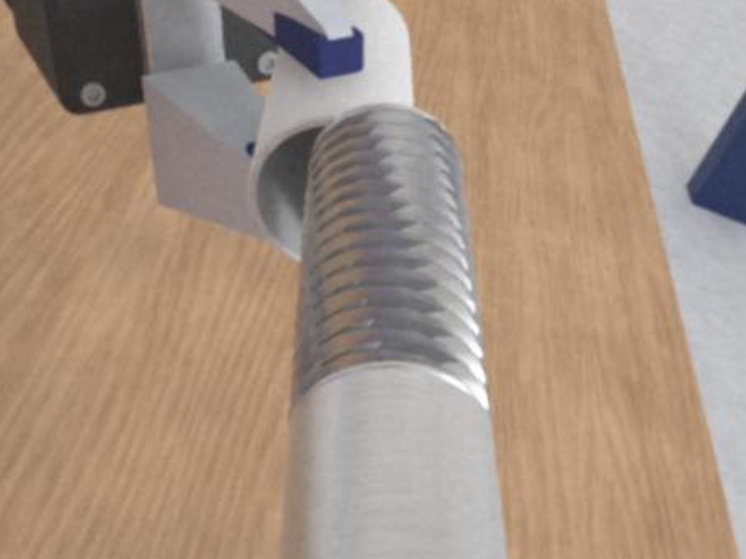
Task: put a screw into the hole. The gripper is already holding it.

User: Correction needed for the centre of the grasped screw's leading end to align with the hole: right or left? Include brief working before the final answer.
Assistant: Tip at [384, 164], hole at [332, 196]
Gap along the axis ≈ 2.7 mm
Pushed straight in, it lands at [384, 155]
Its miss has a component of 50.2 px right
Scale that way ≈ 7.58 px/mm
Offset = 50.2 / 7.58 = 6.6 mm
Answer: left
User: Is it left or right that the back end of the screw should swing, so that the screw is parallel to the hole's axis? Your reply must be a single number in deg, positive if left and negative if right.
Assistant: 1
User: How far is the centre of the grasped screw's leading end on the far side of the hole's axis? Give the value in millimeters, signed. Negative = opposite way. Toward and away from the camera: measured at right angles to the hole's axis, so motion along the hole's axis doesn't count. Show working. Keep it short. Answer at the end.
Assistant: Tip at [384, 164], hole at [332, 196]
Gap along the axis ≈ 2.7 mm
Pushed straight in, it lands at [384, 155]
Its miss has a component of 42.6 px to the near side
Scale that way ≈ 6.8 px/mm
Offset = 42.6 / 6.8 = 6.3 mm
Answer: -6.3
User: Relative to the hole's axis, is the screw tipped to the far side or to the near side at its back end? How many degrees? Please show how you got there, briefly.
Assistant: If it were straight, the screw would be seen about 26° from end-on
It's seen about 34° from end-on
Its back end leans 34 - 26 = 8° to the far side, so its tip points to the near side
Answer: 8 deg to the far side
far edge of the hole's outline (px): [330, 262]
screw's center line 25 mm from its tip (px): [387, 290]
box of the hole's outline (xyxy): [256, 126, 408, 261]
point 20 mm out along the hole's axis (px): [326, 274]
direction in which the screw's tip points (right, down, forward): [0.00, -0.62, 0.79]
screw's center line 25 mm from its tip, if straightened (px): [385, 264]
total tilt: 8 deg
